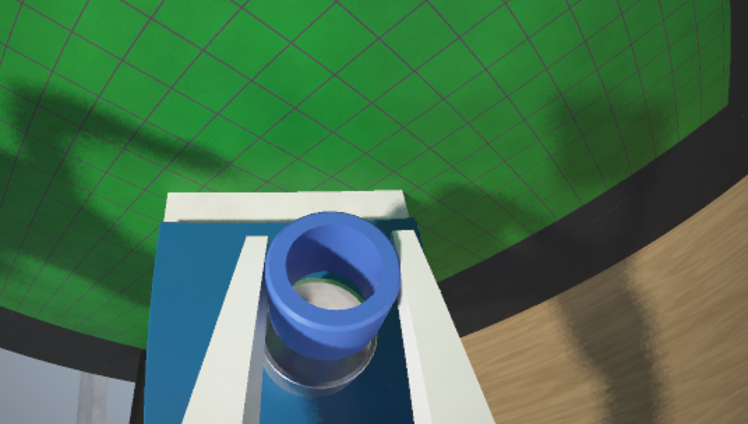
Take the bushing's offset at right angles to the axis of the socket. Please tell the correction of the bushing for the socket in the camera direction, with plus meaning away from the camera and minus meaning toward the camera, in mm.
-0.9 mm
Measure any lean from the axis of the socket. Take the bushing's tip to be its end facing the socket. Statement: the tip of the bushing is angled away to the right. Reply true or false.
true
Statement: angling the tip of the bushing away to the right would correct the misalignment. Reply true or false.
false
